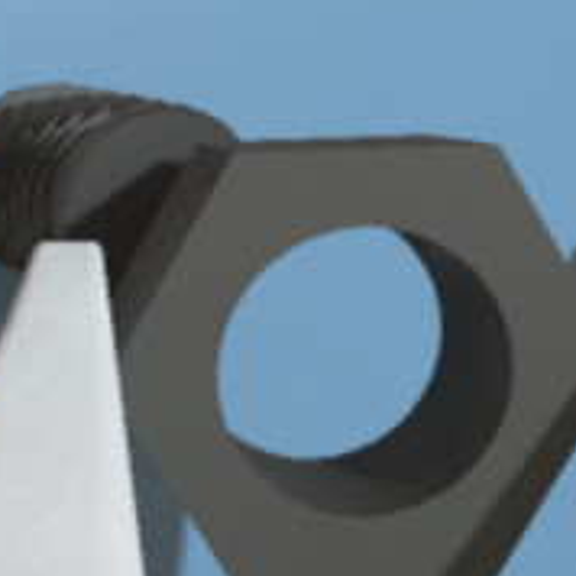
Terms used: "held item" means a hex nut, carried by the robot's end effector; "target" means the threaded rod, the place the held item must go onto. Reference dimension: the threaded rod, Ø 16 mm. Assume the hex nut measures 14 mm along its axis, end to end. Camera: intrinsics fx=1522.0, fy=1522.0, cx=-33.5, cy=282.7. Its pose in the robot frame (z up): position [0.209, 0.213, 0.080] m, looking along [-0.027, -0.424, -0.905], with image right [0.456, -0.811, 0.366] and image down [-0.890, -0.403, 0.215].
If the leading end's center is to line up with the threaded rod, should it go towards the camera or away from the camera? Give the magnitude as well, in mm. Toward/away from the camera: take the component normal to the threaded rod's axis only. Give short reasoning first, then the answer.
Leading end at (312, 333), threaded rod at (165, 219)
Gap along the axis ≈ 6.3 mm
Pushed straight on, it lands at (265, 314)
Its miss has a component of 127.5 px away from the camera
Scale that way ≈ 12.95 px/mm
Offset = 127.5 / 12.95 = 9.8 mm
So: 9.8 mm towards
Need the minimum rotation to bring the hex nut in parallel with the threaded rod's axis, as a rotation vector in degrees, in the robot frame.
[17, 6, 0]
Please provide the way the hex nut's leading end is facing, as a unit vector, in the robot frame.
[0.10, -0.36, -0.93]
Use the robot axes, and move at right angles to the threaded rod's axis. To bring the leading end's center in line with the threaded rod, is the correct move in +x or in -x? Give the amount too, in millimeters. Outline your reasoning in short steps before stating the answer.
Move down in the image ≈ -3.6 mm, along [-0.99, -0.12, 0.01]
Move away from the camera ≈ -9.8 mm, along [0.12, -0.99, 0.08]
x: -3.6 × -0.99 + -9.8 × 0.12 = 2.4 mm
So: 2.4 mm +x
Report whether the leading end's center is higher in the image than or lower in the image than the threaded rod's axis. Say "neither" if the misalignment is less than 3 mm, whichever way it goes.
Lower
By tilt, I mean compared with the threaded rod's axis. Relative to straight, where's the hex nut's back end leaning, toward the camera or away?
It's leaning toward the camera.
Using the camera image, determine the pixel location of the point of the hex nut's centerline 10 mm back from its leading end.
(350, 362)
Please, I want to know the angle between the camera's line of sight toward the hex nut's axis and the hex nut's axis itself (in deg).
16
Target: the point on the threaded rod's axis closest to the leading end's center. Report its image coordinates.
(207, 233)
